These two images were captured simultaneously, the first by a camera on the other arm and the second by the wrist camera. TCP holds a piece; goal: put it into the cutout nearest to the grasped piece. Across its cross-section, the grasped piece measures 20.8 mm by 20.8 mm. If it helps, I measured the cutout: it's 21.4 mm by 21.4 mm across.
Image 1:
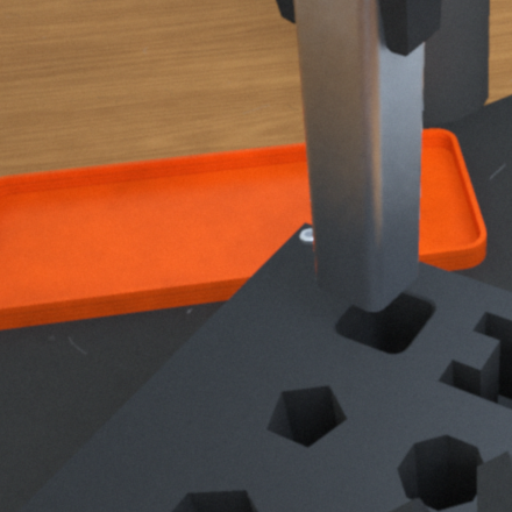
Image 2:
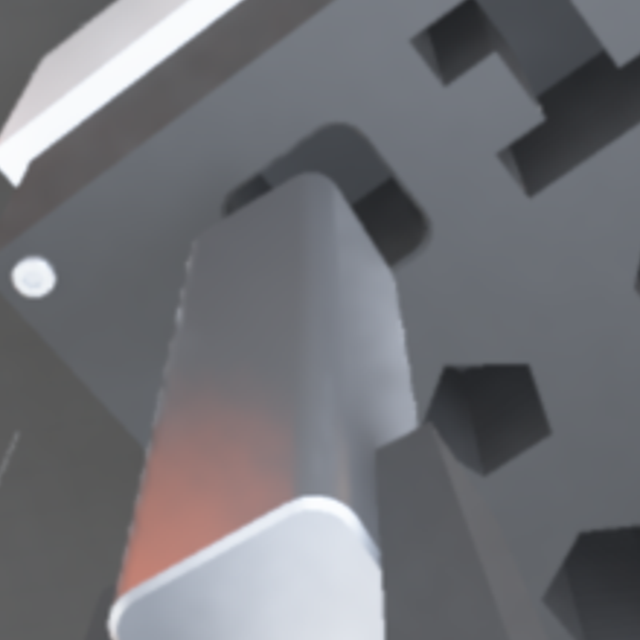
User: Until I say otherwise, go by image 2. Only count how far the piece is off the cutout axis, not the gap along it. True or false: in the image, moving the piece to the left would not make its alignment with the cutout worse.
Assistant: False
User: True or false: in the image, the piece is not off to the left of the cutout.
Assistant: False
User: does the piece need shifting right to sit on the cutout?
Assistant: yes
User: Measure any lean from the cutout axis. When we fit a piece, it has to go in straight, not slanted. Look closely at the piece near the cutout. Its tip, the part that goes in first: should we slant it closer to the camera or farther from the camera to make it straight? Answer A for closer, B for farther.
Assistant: A
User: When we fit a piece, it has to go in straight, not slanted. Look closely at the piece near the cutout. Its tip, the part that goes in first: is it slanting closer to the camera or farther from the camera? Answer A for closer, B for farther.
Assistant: B
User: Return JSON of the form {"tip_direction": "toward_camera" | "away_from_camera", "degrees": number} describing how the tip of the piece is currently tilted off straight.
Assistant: {"tip_direction": "away_from_camera", "degrees": 4.2}
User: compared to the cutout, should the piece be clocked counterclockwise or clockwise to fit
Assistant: counterclockwise
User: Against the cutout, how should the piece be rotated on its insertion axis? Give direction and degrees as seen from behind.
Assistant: Anticlockwise 5.7°
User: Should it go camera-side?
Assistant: Yes.
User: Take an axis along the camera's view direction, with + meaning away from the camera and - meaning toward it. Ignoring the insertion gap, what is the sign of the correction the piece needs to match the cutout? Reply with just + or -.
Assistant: -
